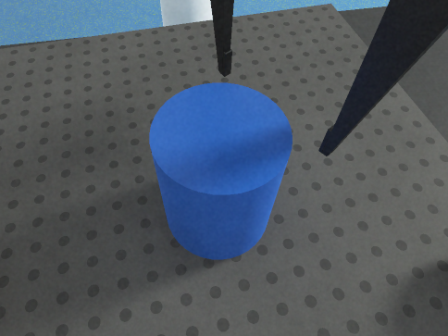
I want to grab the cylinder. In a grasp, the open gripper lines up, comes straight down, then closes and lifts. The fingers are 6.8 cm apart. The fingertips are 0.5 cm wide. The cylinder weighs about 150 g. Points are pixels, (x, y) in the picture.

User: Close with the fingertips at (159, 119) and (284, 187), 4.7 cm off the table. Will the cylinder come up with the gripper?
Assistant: Yes.
